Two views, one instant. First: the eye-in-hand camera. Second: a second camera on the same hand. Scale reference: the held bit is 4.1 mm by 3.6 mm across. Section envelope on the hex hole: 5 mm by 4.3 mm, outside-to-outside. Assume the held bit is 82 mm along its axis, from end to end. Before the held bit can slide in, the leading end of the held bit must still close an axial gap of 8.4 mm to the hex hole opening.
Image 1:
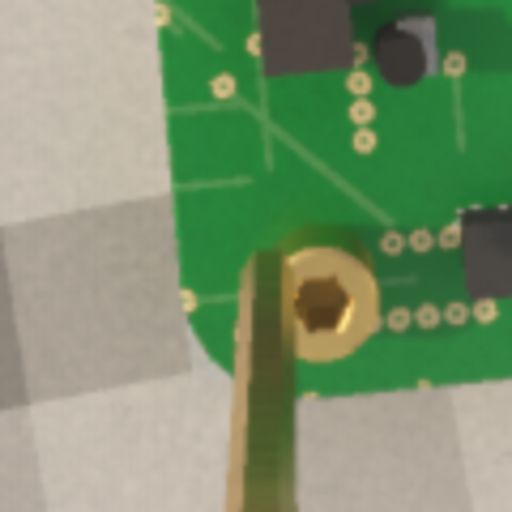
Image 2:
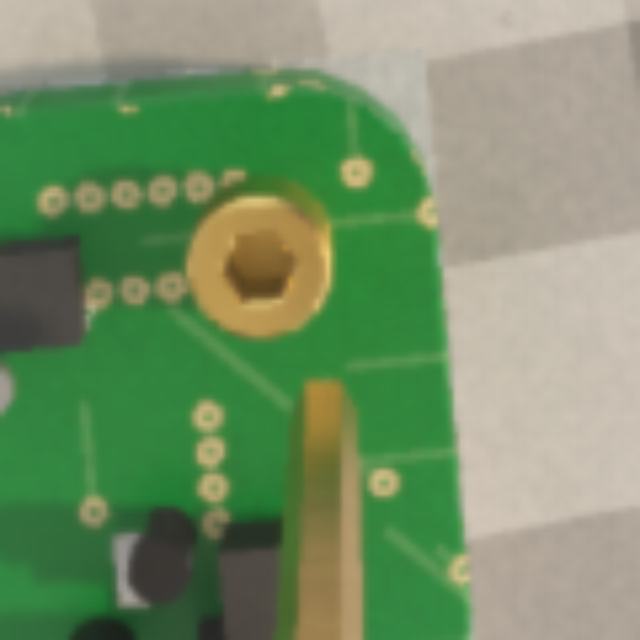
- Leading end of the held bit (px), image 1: (268, 272)
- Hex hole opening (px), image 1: (321, 306)
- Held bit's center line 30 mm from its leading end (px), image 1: (262, 473)
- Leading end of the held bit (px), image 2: (323, 410)
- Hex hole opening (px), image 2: (259, 269)
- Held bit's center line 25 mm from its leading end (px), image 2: (320, 591)
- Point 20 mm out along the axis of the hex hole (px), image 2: (244, 376)
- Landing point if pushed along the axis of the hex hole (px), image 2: (325, 363)
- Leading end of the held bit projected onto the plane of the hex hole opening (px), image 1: (269, 232)

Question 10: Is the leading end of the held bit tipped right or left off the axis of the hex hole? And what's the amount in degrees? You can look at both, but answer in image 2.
0°

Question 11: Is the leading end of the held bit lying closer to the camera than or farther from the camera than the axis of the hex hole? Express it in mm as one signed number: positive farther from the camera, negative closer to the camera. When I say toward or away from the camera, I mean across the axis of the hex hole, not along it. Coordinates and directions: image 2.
5.9

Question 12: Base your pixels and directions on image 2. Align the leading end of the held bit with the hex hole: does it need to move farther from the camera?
No

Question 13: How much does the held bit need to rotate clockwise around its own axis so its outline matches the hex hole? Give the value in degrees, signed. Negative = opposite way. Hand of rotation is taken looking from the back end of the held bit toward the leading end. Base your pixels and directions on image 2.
-6

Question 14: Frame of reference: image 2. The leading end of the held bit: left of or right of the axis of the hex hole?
Right

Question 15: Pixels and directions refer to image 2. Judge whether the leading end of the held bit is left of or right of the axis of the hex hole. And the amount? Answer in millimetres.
Right, 4.8 mm
